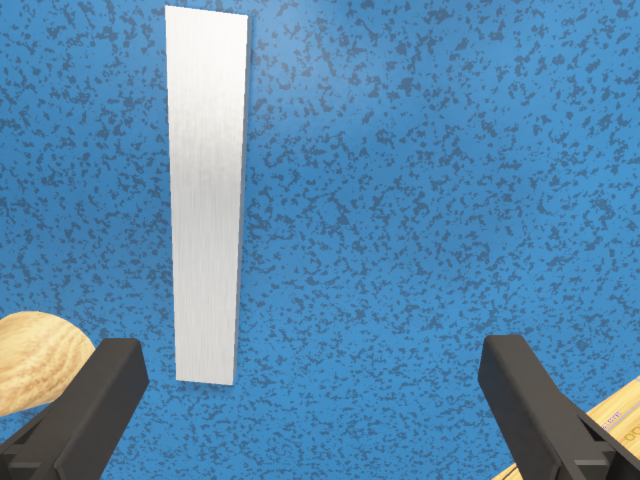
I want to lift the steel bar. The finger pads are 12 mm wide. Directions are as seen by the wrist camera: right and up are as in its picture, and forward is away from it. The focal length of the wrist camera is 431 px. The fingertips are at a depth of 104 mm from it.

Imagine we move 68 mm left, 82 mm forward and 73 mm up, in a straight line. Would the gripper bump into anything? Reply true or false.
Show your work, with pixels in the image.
Path of the gripper's tip: (311, 360) to (158, 138)
Height above the table: 131 mm to 26 mm
Nothing is in the way.
Answer: false

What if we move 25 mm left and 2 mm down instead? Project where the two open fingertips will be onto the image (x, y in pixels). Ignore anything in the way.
(42, 367) and (375, 365)

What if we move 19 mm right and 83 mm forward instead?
(265, 307) and (451, 305)

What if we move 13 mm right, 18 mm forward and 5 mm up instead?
(217, 326) and (503, 323)

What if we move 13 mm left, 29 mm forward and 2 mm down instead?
(142, 342) and (403, 339)

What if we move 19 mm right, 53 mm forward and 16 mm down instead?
(257, 365) and (478, 363)

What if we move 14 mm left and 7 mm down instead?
(88, 391) and (421, 389)

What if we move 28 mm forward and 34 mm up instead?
(181, 225) and (445, 221)
